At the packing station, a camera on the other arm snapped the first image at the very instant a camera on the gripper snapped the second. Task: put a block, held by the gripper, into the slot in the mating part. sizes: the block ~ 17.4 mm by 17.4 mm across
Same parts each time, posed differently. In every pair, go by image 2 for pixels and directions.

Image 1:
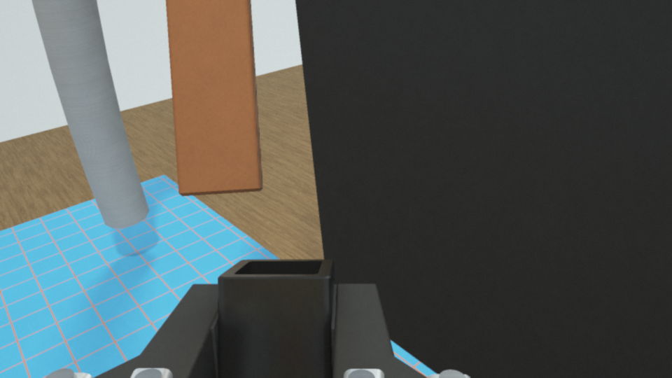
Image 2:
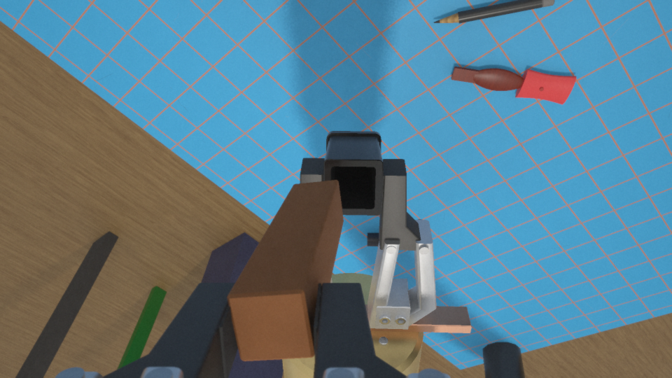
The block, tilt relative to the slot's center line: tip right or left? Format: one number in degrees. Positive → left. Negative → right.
-3
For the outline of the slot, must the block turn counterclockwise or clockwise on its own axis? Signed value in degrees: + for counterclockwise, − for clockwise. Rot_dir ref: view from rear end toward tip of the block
-8
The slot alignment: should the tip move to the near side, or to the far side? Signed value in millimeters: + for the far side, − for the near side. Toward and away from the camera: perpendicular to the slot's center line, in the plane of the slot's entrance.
-2.0
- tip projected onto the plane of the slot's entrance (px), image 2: [321, 189]
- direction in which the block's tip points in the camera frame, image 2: [0.09, -0.30, 0.95]
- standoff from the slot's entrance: 17.3 mm

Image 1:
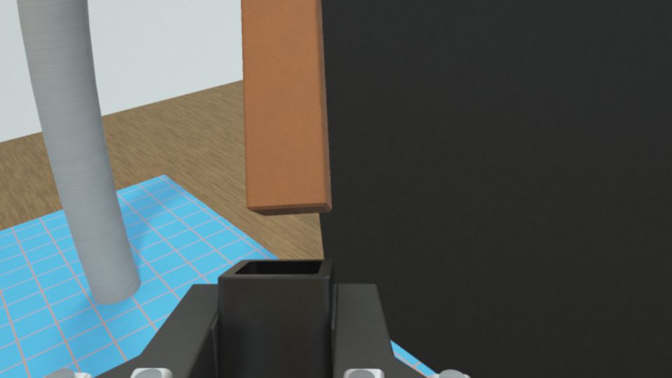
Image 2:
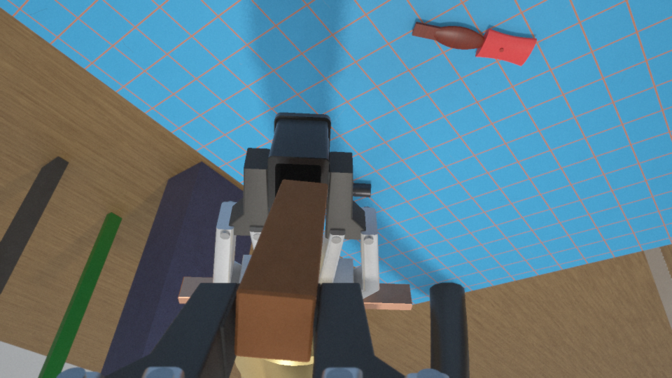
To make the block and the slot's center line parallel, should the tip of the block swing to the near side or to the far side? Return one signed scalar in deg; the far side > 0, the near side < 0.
-8
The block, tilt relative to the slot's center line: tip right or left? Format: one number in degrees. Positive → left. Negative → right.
-3
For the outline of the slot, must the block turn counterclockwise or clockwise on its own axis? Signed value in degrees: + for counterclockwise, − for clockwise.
2
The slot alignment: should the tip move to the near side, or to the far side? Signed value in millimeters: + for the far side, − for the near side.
-0.9
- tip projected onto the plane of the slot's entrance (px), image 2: [304, 187]
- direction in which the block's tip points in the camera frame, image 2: [0.02, -0.31, 0.95]
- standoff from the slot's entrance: 13.1 mm
